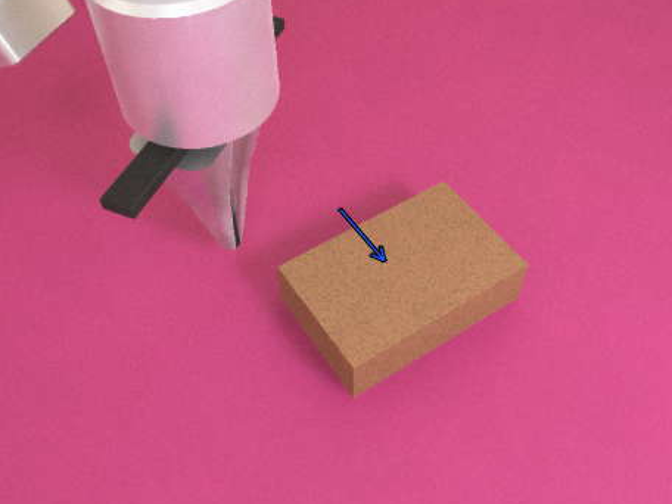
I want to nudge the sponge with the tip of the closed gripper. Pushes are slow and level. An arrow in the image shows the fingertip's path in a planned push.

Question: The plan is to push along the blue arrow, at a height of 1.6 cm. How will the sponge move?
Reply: It slides along with almost no turn.
